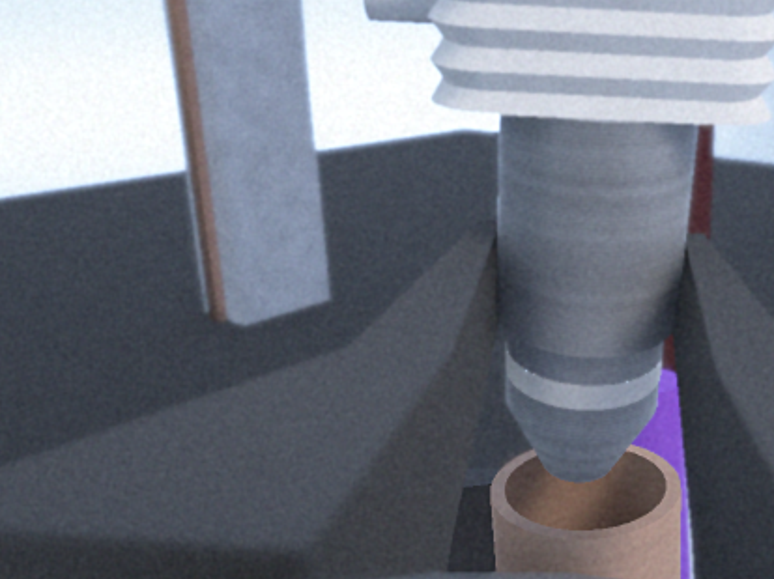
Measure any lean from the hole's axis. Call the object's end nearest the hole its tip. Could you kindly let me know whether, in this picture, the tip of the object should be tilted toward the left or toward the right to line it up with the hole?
The tip should be tilted toward the right.
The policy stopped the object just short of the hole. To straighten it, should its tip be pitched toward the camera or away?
Its tip should be pitched toward the camera.
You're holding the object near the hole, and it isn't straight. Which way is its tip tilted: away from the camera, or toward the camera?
away
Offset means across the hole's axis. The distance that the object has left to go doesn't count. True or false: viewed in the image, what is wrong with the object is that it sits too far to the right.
False
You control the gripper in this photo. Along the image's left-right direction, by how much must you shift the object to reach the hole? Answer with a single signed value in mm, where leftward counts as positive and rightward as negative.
-1 mm
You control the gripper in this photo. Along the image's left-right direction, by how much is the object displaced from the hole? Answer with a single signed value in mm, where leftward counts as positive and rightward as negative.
+1 mm
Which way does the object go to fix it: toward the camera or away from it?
Away from the camera, 2 mm.
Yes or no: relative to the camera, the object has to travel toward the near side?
No
